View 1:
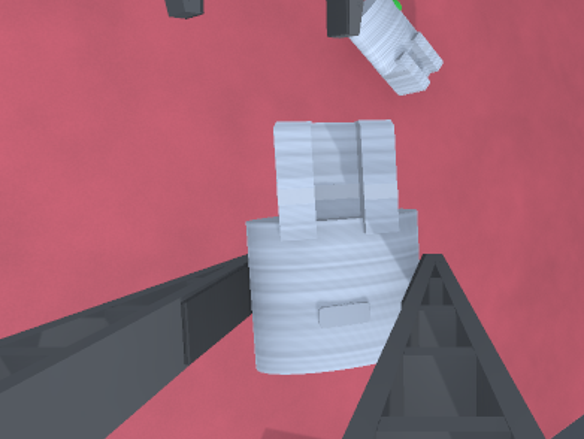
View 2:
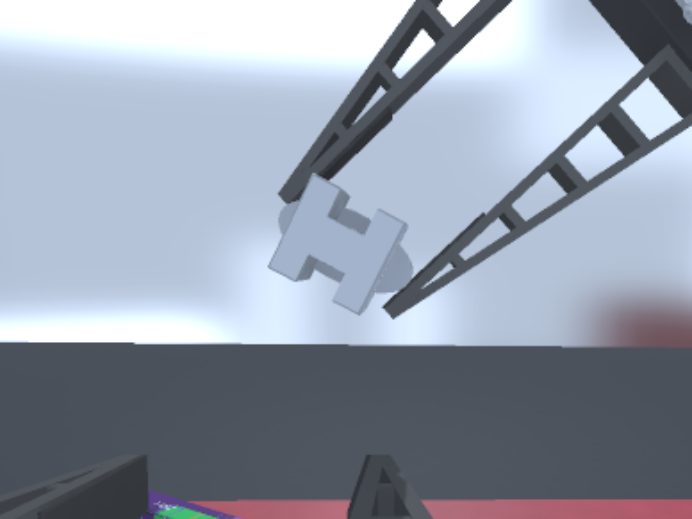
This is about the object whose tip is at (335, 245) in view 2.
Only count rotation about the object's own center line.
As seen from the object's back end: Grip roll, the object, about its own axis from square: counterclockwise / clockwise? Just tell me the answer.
clockwise
